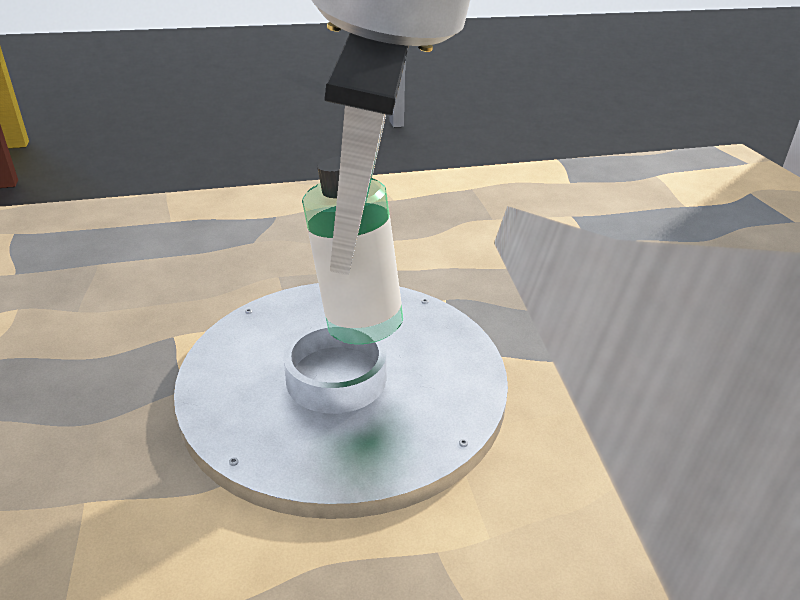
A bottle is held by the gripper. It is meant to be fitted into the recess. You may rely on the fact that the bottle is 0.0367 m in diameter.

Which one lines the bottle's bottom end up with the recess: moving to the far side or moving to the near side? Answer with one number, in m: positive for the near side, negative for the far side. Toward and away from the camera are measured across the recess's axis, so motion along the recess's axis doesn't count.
-0.002

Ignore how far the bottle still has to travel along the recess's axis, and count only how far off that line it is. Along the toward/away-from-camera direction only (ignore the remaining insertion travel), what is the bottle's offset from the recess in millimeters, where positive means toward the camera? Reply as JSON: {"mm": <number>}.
{"mm": 2}

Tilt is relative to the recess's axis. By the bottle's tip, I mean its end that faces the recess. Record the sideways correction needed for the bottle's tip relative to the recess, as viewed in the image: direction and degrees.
Left, 7°

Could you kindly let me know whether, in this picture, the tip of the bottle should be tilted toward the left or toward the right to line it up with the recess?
The tip should be tilted toward the left.

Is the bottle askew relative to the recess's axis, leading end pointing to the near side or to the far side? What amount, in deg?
near side, 4°

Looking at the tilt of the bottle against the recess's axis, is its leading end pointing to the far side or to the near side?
near side
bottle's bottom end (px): (366, 324)
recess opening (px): (335, 353)
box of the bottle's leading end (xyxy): [332, 307, 399, 344]
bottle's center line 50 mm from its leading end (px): (350, 231)
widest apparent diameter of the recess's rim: 88 px
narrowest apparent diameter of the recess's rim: 55 px
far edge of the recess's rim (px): (335, 327)
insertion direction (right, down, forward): [-0.02, 0.83, 0.56]

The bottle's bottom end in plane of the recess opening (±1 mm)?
no
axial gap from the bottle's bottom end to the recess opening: 0.018 m
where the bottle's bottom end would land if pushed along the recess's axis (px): (366, 354)
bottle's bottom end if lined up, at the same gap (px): (334, 323)
